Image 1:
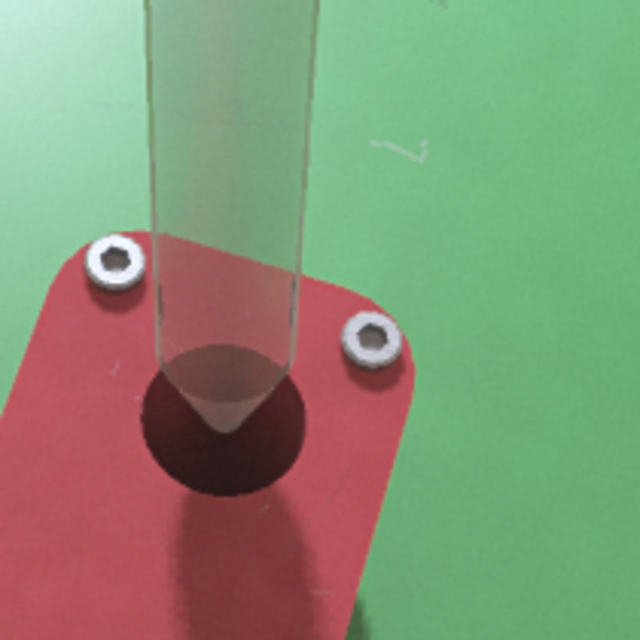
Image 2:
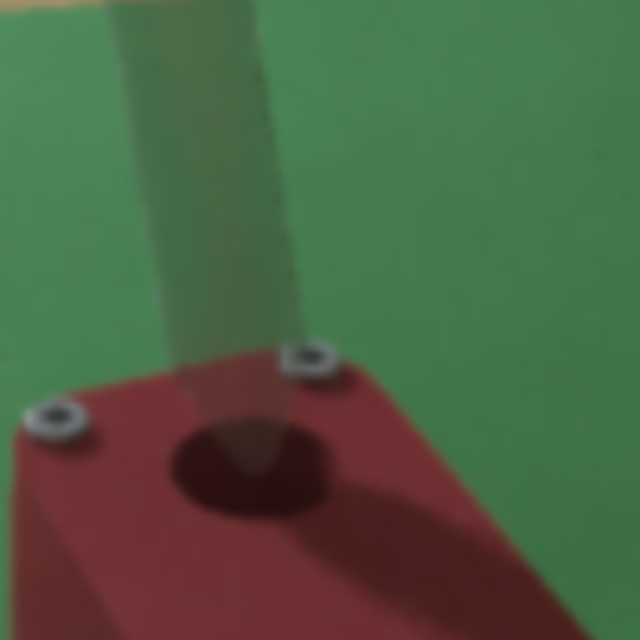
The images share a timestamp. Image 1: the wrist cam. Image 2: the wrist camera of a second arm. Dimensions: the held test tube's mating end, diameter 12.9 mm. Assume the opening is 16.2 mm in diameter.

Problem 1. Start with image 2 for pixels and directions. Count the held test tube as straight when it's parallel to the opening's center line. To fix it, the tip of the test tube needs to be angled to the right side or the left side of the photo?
It needs to be angled to the left side.

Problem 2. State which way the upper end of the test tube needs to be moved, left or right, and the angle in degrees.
Right, 11 degrees

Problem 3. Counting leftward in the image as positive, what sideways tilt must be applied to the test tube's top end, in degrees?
-11°

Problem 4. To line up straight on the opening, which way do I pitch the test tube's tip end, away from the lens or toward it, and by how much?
Away from the lens, 5°

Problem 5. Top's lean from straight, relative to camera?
5° away from the camera.
